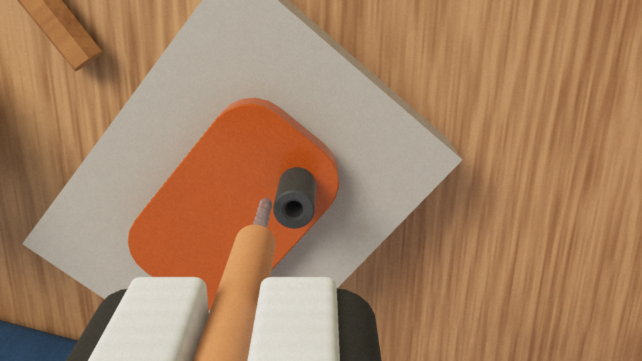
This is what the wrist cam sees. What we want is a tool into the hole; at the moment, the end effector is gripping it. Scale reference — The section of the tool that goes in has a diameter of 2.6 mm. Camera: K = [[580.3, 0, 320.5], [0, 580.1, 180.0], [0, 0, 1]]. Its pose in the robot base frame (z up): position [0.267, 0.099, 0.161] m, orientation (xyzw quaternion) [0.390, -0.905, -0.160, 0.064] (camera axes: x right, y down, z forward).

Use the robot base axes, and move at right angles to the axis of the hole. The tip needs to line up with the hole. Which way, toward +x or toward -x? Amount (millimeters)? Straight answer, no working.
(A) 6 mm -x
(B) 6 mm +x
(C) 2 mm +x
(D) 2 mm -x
A

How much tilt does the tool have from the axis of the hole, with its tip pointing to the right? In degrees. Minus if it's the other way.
0

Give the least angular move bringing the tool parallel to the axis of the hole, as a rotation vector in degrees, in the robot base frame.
[-1, -1, 0]

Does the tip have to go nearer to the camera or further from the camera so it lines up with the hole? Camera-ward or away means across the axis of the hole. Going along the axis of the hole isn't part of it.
Further

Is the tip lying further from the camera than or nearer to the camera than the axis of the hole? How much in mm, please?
Nearer, 2 mm

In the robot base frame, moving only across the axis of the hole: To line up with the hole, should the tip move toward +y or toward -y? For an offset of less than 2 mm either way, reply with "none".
none

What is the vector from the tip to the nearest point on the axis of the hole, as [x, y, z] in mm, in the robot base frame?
[-6.3, -1.4, 0.0]

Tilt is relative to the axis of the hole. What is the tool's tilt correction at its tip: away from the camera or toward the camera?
The tip needs 2° toward the camera.
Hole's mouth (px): [293, 210]
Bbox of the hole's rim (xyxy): [284, 201, 303, 218]
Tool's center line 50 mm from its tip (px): [232, 329]
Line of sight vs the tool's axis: 21 deg
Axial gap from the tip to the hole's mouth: 2 mm
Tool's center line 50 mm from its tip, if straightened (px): [230, 338]
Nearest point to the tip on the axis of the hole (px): [293, 213]
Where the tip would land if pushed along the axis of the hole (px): [268, 194]
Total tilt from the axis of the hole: 2 deg
